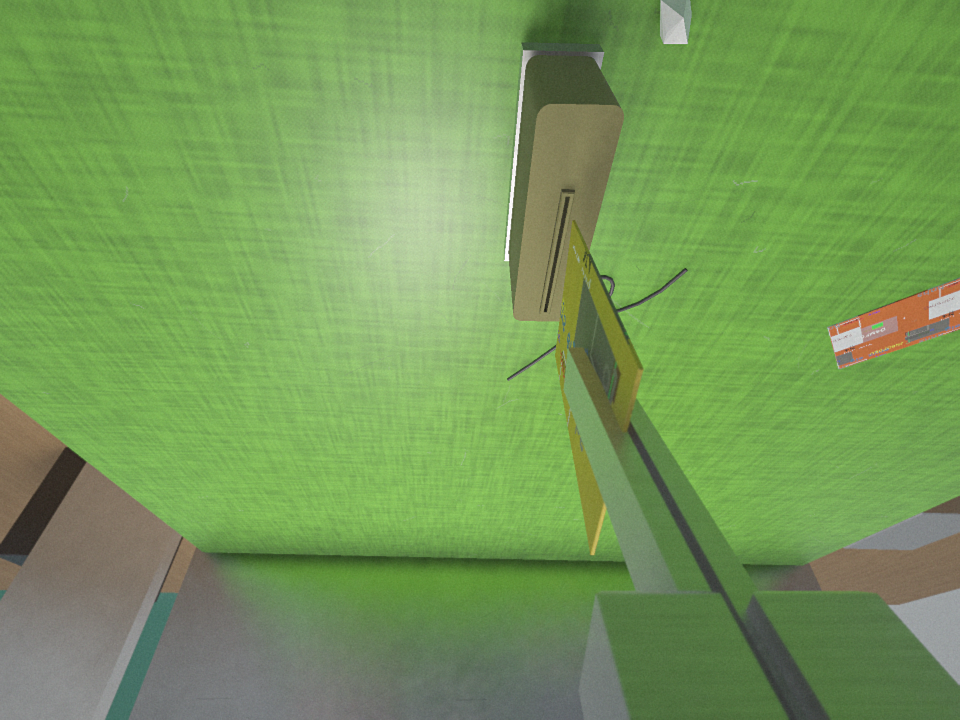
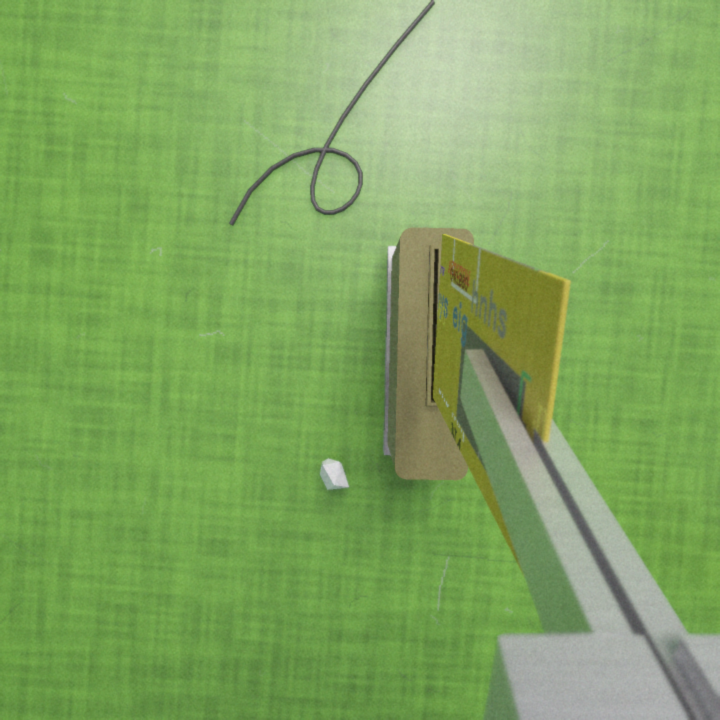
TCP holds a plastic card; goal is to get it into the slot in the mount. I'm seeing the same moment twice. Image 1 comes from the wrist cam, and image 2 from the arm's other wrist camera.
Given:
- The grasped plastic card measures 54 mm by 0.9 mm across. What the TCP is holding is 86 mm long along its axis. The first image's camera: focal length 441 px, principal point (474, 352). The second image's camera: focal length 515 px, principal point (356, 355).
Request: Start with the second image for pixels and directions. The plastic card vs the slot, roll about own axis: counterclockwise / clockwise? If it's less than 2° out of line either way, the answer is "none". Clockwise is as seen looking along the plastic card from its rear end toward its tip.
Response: none
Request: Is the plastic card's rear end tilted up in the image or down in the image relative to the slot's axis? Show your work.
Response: Tip at (438, 319)
50 mm back along its center line: (483, 371)
If it were straight, that would be at (473, 310)
The difference has a component of 61.1 px down in the image
At about 4.39 px/mm, that's 61.1 / 4.39 = 13.9 mm
Its rear end leans asin(13.9 / 50) = 16° that way, so its tip points up in the image
Answer: down
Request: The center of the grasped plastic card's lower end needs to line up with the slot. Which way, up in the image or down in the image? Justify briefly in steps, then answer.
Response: Tip at (438, 319), slot at (434, 326)
Gap along the axis ≈ 16.9 mm
Pushed straight in, it lands at (430, 321)
Its miss has a component of 4.5 px up in the image
Scale that way ≈ 2.81 px/mm
Offset = 4.5 / 2.81 = 1.6 mm
Answer: down
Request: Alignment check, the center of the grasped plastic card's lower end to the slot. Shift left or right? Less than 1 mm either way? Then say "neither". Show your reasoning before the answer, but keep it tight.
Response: Tip at (438, 319), slot at (434, 326)
Gap along the axis ≈ 16.9 mm
Pushed straight in, it lands at (430, 321)
Its miss has a component of 3.9 px left
Scale that way ≈ 2.81 px/mm
Offset = 3.9 / 2.81 = 1.4 mm
Answer: right
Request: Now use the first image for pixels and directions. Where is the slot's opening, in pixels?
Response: (555, 261)
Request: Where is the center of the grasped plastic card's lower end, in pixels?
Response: (564, 293)
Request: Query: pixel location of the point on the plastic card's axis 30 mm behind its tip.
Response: (575, 335)
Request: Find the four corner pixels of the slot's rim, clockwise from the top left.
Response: (565, 199), (569, 199), (547, 310), (544, 310)
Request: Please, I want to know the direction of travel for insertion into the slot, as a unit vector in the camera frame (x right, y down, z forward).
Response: [0.00, -0.76, 0.65]
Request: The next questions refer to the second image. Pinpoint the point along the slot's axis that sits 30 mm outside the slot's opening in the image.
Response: (450, 323)
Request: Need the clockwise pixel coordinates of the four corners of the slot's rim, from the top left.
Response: (434, 251), (438, 251), (435, 399), (431, 399)
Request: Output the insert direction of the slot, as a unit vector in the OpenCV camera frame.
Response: [0.00, -0.03, 1.00]
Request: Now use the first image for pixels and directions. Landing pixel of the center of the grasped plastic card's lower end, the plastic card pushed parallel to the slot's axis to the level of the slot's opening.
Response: (558, 264)
